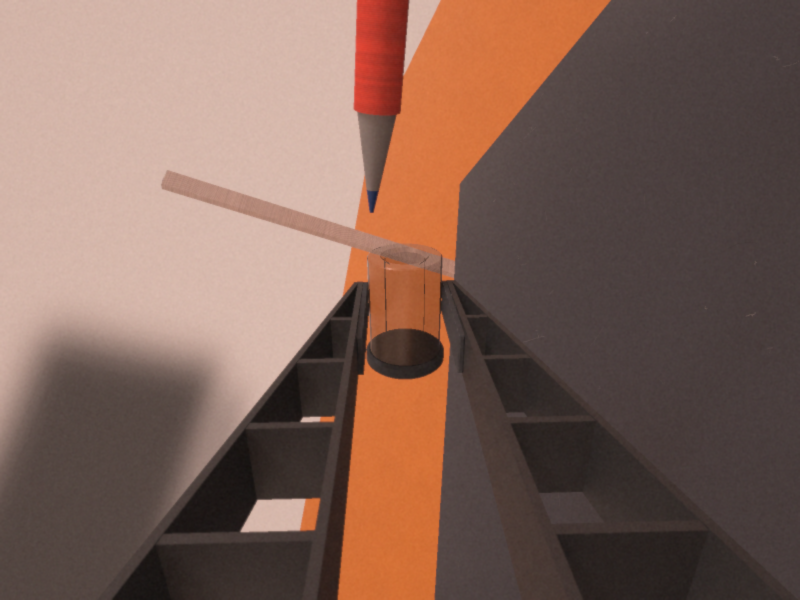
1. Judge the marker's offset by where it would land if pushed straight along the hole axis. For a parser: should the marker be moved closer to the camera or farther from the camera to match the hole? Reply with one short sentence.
It should be moved farther from the camera.
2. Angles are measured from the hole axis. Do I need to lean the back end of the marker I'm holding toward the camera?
No.
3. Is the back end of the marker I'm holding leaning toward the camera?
Yes.
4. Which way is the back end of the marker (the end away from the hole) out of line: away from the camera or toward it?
Toward it
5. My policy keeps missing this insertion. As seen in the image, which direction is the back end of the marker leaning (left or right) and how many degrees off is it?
Right, 5 degrees
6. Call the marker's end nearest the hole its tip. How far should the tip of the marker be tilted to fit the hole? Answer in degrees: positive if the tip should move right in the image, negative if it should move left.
+5°
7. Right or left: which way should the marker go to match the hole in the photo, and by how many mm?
Right, 9.5 mm
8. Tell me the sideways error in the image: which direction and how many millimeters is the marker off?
Left, 9.5 mm
